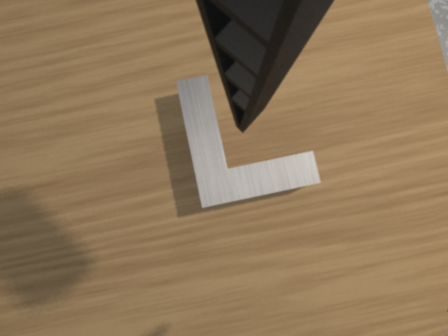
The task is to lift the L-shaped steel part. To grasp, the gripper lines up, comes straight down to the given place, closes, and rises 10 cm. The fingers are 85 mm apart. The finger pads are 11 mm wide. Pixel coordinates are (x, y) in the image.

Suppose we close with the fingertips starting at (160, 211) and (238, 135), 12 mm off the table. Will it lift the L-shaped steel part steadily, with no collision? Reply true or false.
false
